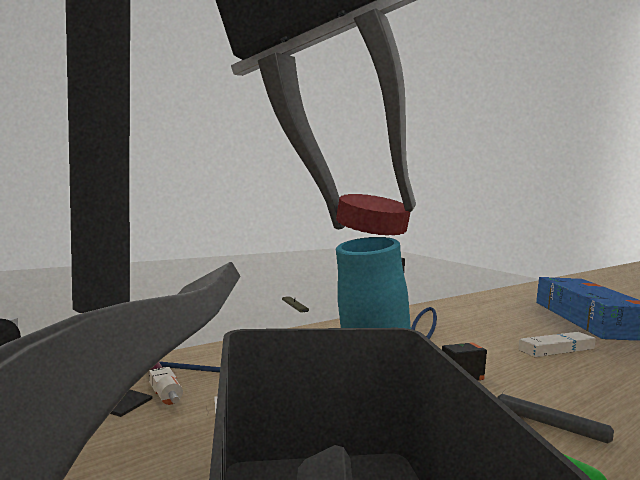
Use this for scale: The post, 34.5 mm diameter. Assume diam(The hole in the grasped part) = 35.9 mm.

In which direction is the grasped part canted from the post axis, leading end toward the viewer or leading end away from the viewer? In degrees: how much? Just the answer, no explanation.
3° away
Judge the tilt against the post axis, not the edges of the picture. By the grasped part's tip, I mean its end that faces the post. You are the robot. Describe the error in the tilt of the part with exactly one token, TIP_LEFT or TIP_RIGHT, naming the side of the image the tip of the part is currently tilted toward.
TIP_LEFT
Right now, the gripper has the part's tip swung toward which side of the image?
Left
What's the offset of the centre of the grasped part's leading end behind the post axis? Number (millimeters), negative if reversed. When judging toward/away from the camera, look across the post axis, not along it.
25.5
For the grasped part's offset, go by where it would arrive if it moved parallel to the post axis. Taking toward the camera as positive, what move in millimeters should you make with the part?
25.5 mm
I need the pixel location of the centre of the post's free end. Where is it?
[367, 244]
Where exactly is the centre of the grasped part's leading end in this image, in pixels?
[371, 224]
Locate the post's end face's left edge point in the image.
[336, 247]
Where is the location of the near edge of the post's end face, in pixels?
[368, 252]
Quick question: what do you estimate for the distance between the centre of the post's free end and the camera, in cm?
24.9 cm
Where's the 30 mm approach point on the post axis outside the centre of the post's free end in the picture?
[362, 189]
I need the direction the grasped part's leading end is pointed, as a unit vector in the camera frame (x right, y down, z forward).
[-0.14, 0.94, 0.30]
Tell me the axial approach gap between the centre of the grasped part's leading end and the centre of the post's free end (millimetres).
5.6
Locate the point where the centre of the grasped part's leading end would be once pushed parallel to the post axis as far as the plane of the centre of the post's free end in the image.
[372, 233]
